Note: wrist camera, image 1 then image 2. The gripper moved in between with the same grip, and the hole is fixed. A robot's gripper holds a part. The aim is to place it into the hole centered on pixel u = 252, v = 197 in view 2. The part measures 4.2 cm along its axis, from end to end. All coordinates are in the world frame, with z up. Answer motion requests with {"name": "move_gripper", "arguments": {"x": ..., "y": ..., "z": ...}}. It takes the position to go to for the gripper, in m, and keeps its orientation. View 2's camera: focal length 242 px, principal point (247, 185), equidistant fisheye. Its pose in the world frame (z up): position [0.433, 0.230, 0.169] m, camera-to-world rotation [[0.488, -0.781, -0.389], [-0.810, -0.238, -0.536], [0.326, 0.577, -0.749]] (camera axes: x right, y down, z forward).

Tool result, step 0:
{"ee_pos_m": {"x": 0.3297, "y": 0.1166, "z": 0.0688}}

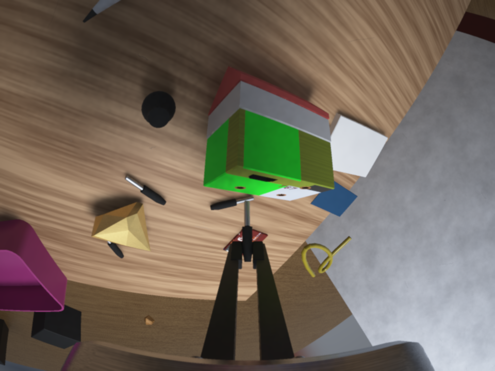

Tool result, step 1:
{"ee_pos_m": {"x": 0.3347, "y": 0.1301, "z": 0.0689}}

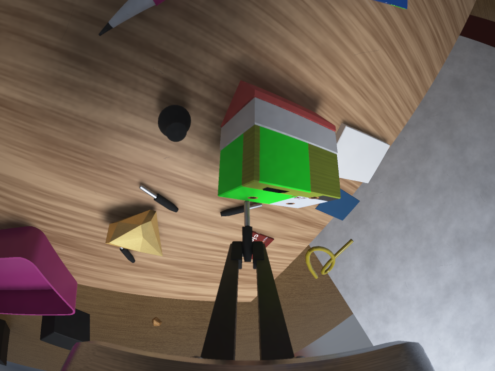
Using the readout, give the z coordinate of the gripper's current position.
0.0689 m
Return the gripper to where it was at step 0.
{"name": "move_gripper", "arguments": {"x": 0.3297, "y": 0.1166, "z": 0.0688}}
